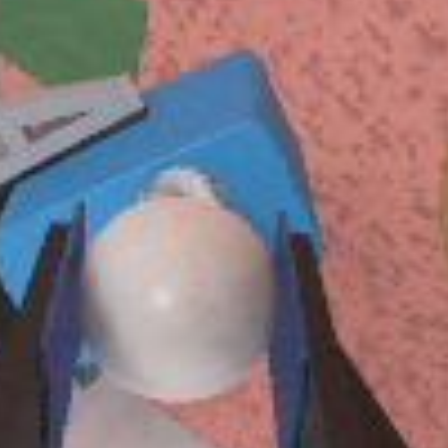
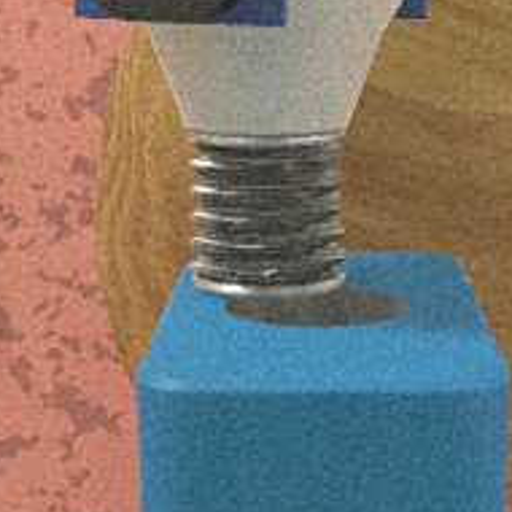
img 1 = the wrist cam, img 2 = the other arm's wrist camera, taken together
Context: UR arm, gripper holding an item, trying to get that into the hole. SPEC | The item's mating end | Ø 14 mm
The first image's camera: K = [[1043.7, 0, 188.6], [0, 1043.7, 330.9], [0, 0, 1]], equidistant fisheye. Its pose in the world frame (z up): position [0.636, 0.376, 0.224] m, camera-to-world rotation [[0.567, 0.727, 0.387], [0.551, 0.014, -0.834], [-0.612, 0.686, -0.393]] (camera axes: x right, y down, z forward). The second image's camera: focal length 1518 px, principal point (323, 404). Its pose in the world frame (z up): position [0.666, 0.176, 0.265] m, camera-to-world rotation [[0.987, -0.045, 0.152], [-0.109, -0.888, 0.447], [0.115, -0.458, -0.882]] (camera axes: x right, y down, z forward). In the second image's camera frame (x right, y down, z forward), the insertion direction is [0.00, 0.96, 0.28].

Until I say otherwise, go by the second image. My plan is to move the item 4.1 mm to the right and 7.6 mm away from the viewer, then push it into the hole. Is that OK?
Not yet. That move goes the wrong way. Shift the item 4.1 mm to the right and 7.6 mm toward the viewer. Then slide it straight in.
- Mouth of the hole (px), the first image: (151, 250)
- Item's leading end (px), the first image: (183, 208)
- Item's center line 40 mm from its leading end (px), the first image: (174, 339)
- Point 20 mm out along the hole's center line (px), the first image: (143, 311)
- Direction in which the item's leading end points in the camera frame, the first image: [0.02, -0.48, 0.88]
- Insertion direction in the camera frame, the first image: [0.02, -0.48, 0.88]
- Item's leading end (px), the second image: (268, 284)
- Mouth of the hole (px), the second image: (315, 305)
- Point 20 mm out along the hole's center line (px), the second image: (315, 61)
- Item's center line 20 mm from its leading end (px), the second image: (265, 53)
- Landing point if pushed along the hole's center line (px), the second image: (268, 286)
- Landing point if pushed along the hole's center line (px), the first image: (183, 208)
